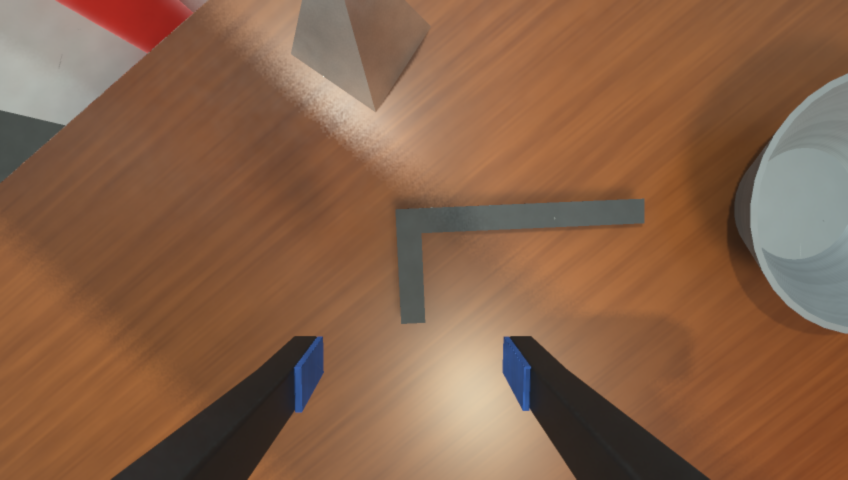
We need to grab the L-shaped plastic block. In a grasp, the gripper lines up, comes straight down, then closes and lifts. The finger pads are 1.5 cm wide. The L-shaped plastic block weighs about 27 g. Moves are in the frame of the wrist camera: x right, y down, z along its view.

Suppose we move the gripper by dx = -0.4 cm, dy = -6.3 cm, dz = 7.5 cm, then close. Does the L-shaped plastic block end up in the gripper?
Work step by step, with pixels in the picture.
Open fingertips: (353, 209) and (469, 210)
Their height above the table: 0.3 cm
Way in: a finger hits the L-shaped plastic block at (471, 206).
Answer: No.
